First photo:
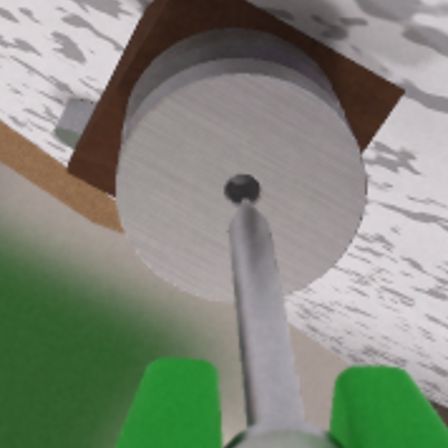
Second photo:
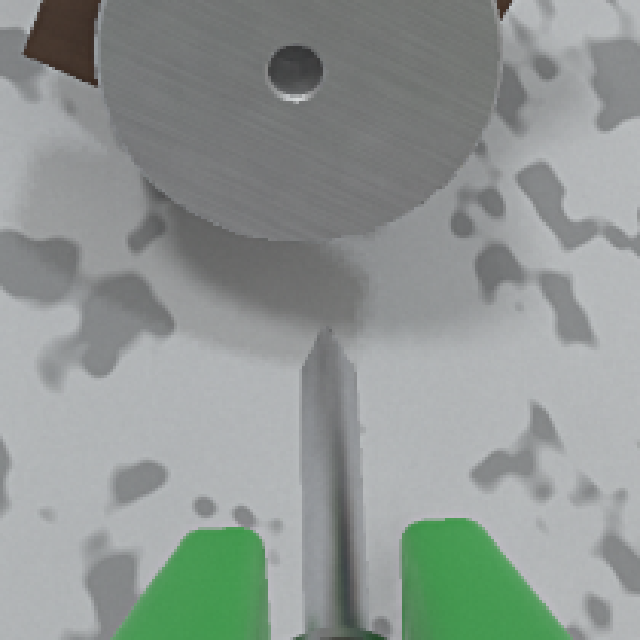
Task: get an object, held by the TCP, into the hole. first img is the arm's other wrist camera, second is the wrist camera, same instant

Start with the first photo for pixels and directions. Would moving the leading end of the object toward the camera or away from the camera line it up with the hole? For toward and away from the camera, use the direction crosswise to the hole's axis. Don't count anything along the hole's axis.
Away
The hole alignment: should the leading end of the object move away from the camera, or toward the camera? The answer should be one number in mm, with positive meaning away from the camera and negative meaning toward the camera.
11
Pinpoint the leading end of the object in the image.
[245, 200]
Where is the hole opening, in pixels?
[243, 190]
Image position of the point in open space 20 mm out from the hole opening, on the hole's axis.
[253, 264]
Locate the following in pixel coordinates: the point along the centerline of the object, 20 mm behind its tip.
[258, 298]
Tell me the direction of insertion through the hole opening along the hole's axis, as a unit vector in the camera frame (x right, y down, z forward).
[0.05, -0.26, 0.96]
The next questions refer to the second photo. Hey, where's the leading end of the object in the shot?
[326, 328]
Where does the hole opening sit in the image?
[295, 72]
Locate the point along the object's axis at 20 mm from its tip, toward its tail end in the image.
[331, 473]
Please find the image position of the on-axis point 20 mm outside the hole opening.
[297, 181]
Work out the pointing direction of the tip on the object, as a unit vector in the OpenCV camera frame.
[-0.04, -0.65, 0.76]
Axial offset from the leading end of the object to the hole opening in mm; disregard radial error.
25 mm
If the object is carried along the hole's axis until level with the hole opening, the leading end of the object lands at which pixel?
[321, 182]
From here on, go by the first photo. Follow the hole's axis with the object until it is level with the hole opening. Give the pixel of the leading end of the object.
[233, 118]
